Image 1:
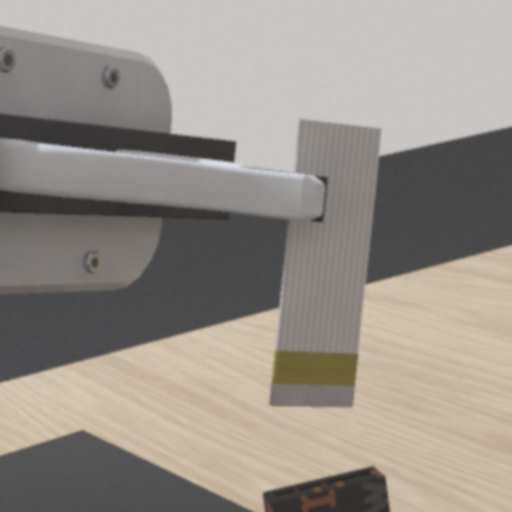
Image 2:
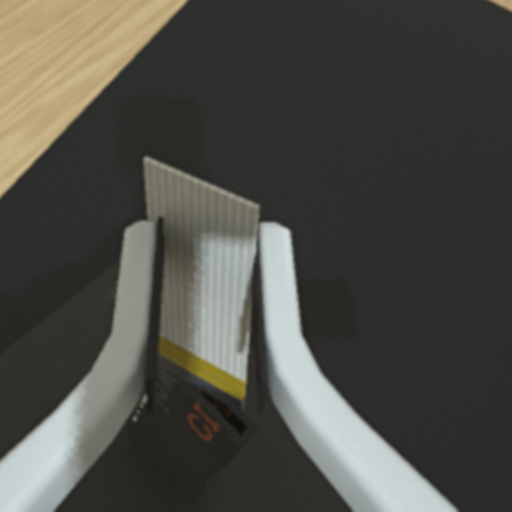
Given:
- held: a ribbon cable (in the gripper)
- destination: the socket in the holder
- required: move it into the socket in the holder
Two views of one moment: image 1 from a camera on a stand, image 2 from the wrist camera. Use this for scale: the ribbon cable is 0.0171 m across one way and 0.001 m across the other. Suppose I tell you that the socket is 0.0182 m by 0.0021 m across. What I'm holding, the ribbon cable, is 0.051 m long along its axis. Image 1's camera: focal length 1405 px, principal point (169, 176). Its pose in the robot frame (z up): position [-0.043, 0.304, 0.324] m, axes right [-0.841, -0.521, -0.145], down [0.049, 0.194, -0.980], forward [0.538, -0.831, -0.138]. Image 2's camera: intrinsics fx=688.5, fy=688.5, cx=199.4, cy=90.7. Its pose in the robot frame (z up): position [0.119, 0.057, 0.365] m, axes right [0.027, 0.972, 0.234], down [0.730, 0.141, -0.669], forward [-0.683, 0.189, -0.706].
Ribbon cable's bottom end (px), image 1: (311, 406)
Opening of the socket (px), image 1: (323, 482)
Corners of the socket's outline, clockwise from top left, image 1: (273, 491), (368, 469), (373, 472), (277, 495)
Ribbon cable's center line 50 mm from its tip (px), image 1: (340, 131)
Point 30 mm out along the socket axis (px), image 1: (301, 319)
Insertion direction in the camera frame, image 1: [0.15, 0.98, 0.14]
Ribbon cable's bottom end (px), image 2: (199, 385)
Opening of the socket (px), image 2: (209, 394)
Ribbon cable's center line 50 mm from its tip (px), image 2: (199, 188)
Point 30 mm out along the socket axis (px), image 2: (255, 328)
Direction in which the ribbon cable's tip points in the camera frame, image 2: [0.00, 0.78, 0.62]
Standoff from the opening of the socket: 12 mm
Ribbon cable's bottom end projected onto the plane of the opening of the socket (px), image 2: (184, 409)
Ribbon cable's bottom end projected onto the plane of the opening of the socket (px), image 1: (320, 470)

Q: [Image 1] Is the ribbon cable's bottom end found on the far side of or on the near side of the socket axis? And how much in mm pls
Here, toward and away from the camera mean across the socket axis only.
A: Far side, 6 mm

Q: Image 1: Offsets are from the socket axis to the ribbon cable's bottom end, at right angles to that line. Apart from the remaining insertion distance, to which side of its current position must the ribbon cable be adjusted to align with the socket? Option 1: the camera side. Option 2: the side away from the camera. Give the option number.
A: 1

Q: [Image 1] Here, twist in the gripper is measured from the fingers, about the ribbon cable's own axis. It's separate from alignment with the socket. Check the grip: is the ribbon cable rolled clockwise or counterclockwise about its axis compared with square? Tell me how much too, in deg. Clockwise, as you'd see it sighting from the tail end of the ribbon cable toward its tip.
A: Clockwise, 30 deg

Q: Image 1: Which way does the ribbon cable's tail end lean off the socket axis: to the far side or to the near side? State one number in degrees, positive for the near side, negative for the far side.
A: -8

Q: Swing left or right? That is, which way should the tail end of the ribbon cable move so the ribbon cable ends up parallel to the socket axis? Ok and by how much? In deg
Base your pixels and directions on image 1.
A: Left, 14 deg

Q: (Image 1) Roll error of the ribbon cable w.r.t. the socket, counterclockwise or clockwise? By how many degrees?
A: Counterclockwise, 11 deg

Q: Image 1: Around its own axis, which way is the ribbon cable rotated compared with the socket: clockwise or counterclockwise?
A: Counterclockwise
